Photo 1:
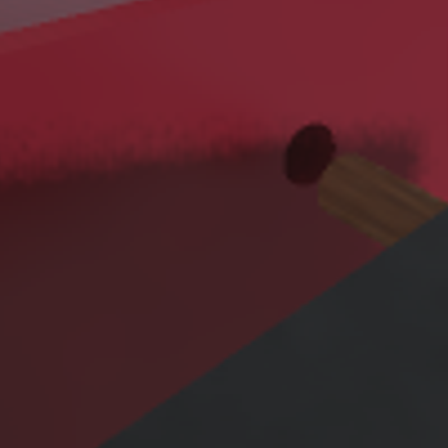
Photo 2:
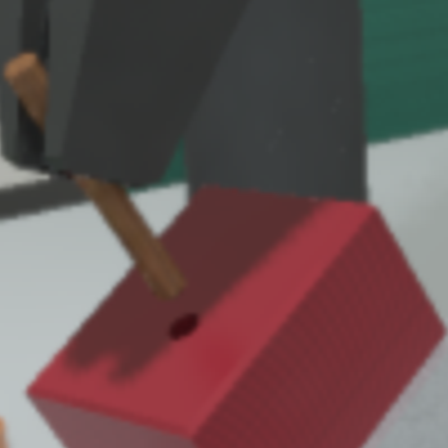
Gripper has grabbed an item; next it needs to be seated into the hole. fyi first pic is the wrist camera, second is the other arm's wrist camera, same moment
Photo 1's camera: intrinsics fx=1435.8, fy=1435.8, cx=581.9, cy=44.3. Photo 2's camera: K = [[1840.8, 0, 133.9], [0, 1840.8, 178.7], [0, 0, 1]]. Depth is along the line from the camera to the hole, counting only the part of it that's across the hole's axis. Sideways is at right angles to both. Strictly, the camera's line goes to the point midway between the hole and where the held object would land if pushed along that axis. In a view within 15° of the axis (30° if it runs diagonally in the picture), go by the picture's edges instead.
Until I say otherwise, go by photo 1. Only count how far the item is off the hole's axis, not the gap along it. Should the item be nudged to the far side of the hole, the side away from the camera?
Yes
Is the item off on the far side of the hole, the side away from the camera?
No
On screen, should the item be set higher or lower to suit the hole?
higher
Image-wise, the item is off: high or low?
Low
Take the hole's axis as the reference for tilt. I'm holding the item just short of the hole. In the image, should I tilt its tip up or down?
Down
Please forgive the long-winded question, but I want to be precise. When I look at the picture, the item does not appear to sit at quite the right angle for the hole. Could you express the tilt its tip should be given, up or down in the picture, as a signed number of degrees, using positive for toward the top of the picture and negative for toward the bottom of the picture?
-4.1°
